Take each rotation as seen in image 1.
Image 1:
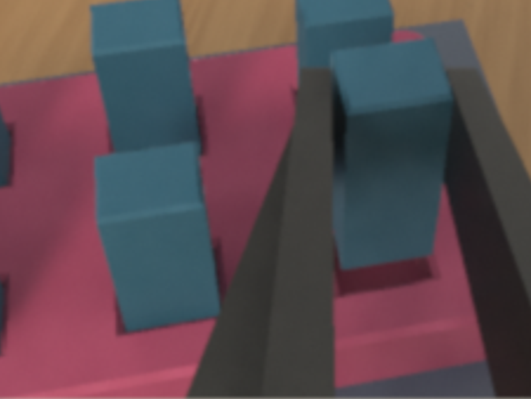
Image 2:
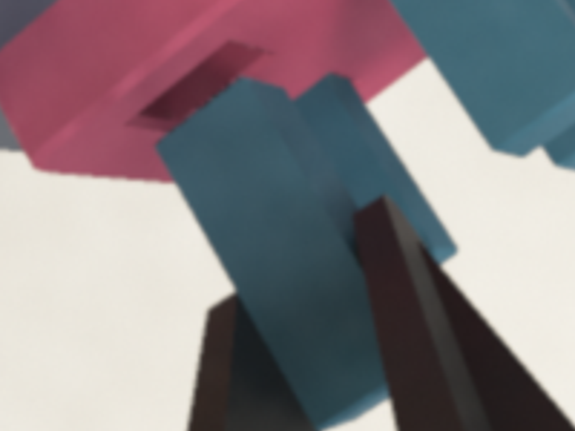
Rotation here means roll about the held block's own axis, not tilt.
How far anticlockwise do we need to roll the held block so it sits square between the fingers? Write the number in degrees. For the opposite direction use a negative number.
-11
